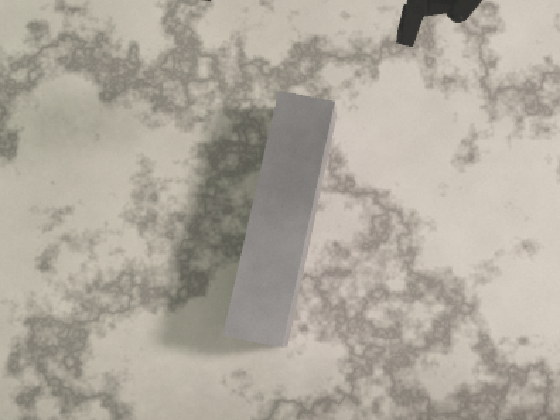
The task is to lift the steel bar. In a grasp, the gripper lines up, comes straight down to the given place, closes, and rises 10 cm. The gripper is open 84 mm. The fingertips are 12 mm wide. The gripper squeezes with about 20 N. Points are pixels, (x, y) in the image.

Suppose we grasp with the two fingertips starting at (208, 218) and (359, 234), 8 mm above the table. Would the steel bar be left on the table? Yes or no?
No
